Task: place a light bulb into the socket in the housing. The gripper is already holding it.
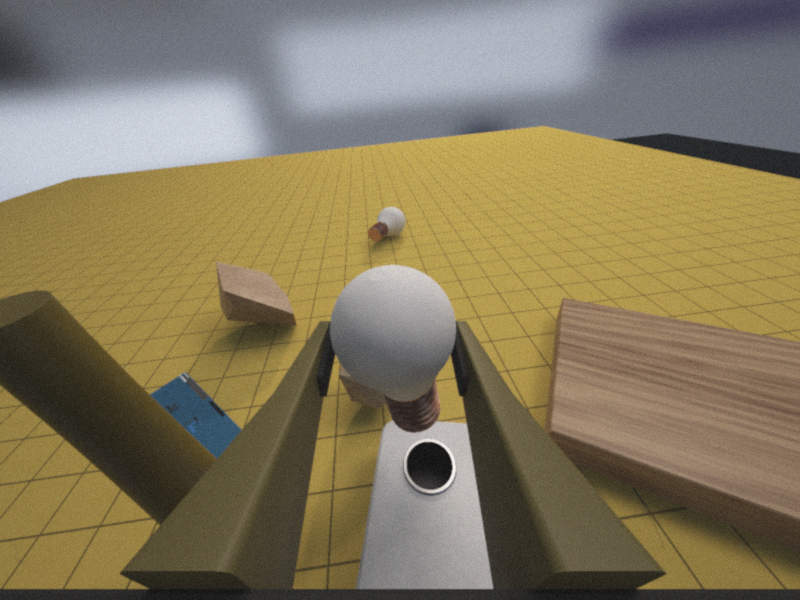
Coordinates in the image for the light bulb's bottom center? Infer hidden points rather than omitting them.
(415, 410)

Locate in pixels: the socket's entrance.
(429, 464)

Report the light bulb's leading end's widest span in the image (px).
46 px

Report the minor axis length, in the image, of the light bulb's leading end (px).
41 px

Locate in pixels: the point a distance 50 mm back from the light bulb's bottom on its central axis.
(381, 286)

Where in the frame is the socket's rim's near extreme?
(431, 490)

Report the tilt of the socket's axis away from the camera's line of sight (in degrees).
25°

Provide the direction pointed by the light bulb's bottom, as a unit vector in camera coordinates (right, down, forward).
[0.21, 0.81, 0.54]

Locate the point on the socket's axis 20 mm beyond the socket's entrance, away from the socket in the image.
(428, 435)

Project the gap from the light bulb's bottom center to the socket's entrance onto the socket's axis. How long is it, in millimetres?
31 mm

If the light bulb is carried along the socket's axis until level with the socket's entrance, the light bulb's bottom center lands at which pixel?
(419, 456)

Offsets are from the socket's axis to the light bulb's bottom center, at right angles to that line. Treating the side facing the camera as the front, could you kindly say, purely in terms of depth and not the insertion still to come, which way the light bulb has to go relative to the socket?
Toward the front

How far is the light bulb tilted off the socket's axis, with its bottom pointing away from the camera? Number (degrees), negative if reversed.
-1
